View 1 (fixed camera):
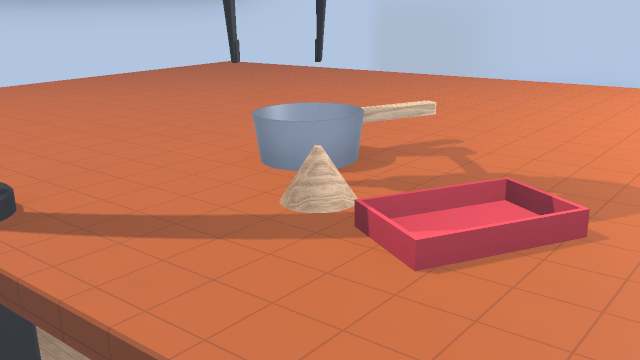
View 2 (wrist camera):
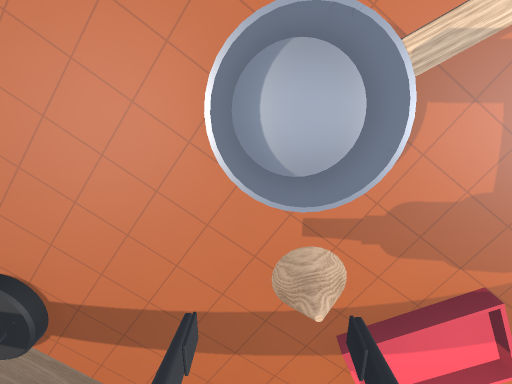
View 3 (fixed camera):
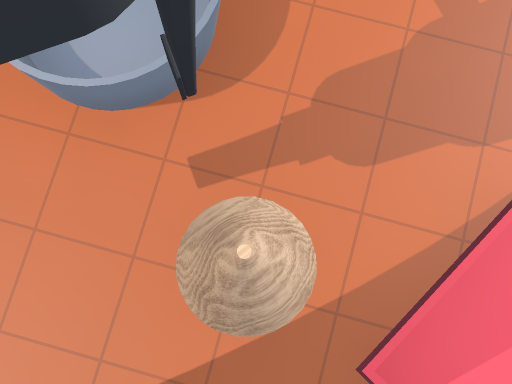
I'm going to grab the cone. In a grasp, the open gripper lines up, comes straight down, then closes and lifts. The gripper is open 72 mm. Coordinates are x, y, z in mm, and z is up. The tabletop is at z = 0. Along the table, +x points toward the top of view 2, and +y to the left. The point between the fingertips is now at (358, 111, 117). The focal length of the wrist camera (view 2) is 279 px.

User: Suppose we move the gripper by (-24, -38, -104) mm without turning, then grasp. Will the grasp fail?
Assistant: Yes
